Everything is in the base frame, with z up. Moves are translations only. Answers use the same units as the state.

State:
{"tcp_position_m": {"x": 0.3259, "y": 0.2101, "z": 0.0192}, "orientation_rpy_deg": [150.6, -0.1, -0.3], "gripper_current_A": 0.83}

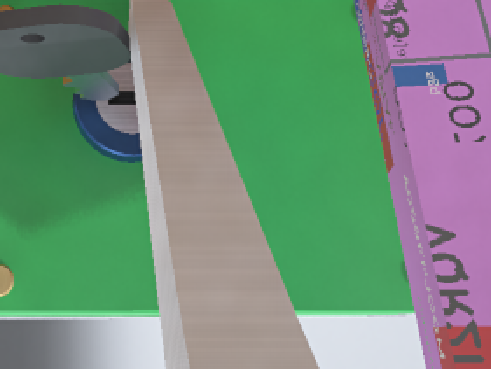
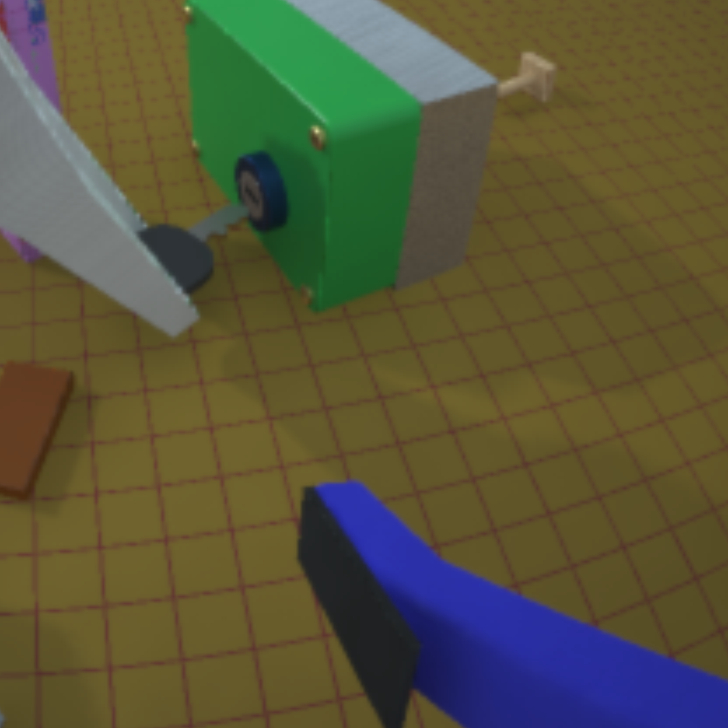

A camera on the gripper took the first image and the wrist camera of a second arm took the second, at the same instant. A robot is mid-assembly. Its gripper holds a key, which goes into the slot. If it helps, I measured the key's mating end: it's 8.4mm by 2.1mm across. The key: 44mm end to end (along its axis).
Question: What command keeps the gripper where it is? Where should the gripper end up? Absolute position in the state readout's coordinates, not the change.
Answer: {"x": 0.3259, "y": 0.2101, "z": 0.0192}
